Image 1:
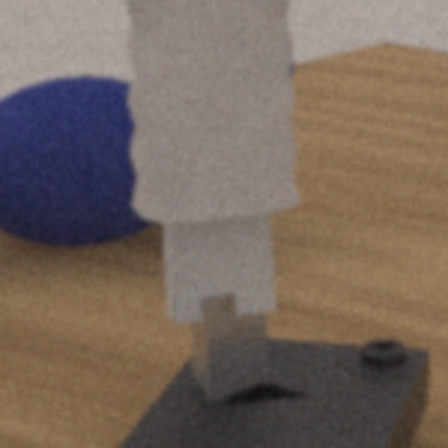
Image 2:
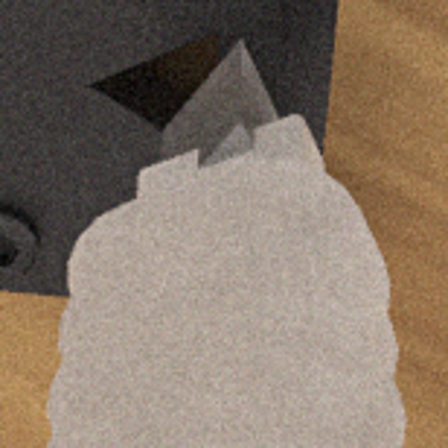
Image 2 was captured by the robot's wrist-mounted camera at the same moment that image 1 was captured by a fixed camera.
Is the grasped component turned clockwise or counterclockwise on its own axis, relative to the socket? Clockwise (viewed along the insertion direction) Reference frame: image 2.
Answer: counterclockwise

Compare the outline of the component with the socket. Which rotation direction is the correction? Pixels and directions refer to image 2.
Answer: Clockwise

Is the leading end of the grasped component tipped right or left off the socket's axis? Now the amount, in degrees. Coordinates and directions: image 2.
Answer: left, 3°

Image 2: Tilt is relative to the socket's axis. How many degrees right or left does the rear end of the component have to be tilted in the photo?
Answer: 3° left.
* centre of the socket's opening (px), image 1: (260, 392)
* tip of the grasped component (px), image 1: (224, 386)
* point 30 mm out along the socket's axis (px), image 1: (265, 162)
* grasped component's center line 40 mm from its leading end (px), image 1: (211, 79)
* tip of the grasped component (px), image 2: (232, 102)
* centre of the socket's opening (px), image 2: (172, 93)
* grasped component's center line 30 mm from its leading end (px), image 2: (228, 338)
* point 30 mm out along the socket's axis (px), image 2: (125, 328)
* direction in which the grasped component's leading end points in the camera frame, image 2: [0.02, -0.44, 0.90]
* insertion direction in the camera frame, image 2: [0.08, -0.45, 0.89]
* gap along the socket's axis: 0.4 mm
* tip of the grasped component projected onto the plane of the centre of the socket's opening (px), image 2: (232, 99)
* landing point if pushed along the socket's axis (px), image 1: (224, 389)
